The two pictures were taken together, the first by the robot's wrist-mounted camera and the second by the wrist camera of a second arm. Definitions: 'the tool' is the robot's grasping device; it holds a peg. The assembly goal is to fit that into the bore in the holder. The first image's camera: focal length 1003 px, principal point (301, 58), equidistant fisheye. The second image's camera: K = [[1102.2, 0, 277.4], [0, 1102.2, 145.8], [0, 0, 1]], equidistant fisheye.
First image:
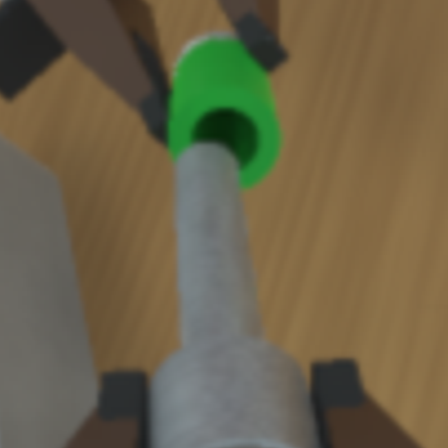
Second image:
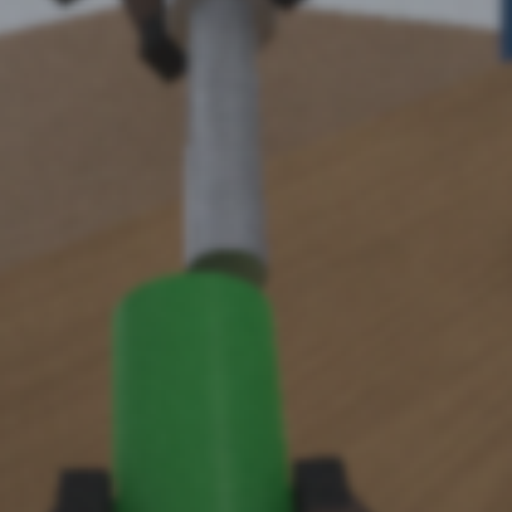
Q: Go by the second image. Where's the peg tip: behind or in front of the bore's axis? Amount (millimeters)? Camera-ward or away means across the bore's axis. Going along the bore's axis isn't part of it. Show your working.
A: The second image: tip at (226, 277), bore at (193, 320)
The first image: tip at (206, 171), bore at (224, 141)
Let g be the gap along the axis, d the offset away from the second image's camera, and s the offset to the right in the second image
s ≈ 4.3 mm
In the second image it looks 5.1 mm out along the axis: 0.82 g - 0.57 d + 0.01 s = 5.1
In the first image it looks 4.7 mm out along the axis: 0.34 g + 0.77 d + 0.54 s = 4.7
Solving: g = 6.4 mm, d = 0.3 mm
=> 0.3 mm behind
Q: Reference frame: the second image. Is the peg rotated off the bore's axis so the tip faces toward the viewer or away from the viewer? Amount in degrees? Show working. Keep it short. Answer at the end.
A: Tip at (226, 277)
50 mm back along its center line: (222, 38)
If it were straight, that would be at (208, 13)
The difference has a component of 25.1 px away from the viewer
At about 4.95 px/mm, that's 25.1 / 4.95 = 5.1 mm
Its rear end leans asin(5.1 / 50) = 6° that way, so its tip points toward the viewer
=> 6 deg toward
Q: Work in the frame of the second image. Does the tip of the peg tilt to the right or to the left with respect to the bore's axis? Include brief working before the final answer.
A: Tip at (226, 277)
50 mm back along its center line: (222, 38)
If it were straight, that would be at (208, 13)
The difference has a component of 12.4 px to the right
At about 6.49 px/mm, that's 12.4 / 6.49 = 1.9 mm
Its rear end leans asin(1.9 / 50) = 2° that way, so its tip points to the left
=> left
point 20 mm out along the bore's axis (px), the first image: (228, 187)
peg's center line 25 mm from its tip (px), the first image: (214, 255)
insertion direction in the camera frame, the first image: [-0.10, -0.27, 0.96]
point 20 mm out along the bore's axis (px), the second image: (187, 192)
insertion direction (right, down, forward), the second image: [0.09, 0.72, -0.68]
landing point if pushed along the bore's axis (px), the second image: (229, 319)
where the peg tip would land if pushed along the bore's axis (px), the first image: (205, 157)
